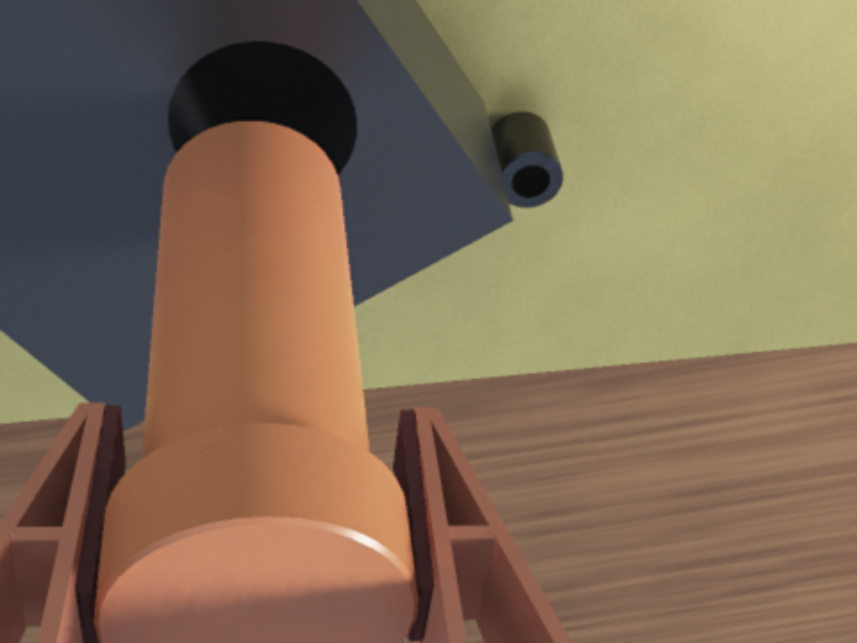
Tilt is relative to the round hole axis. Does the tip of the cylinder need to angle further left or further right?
Further right
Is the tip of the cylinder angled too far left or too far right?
Too far left
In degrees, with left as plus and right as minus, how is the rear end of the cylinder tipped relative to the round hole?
-2°
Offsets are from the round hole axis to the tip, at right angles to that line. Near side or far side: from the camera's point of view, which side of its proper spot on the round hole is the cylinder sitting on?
Far side
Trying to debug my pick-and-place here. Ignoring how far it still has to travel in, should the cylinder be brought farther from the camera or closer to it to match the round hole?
Closer
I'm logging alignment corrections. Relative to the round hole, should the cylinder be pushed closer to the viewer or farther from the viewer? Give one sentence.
It should be pushed closer to the viewer.
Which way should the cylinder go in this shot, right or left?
It should go right.
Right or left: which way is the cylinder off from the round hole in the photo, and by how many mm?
Left, 1.3 mm
